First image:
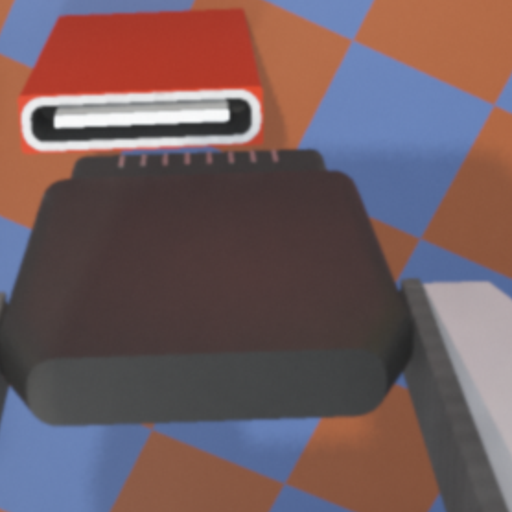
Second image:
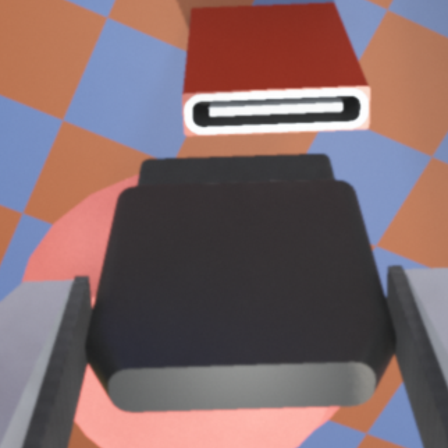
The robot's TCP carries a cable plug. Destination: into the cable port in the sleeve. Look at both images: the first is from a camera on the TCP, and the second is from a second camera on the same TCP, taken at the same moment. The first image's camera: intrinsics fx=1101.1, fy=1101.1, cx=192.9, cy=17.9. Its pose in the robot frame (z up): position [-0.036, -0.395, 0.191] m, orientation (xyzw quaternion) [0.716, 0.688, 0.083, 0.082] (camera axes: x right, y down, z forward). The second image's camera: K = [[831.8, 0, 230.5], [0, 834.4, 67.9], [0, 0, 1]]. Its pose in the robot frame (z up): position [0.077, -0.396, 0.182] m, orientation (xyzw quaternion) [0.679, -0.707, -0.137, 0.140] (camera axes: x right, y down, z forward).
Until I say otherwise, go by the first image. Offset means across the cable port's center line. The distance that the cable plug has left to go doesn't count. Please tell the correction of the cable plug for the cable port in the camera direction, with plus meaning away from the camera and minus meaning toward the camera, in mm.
+0.8 mm

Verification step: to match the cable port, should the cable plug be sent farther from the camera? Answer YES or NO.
YES
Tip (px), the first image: (198, 170)
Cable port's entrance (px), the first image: (141, 120)
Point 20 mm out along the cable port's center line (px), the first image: (134, 174)
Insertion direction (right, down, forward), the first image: [-0.01, -0.23, 0.97]
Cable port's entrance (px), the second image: (276, 111)
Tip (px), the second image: (235, 168)
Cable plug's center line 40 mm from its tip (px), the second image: (240, 346)
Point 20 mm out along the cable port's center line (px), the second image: (284, 166)
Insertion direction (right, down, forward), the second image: [-0.01, -0.38, 0.92]
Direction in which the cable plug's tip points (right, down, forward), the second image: [-0.01, -0.38, 0.92]
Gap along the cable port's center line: 19.8 mm
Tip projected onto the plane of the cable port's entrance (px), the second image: (233, 113)
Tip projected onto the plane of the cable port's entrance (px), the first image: (197, 117)
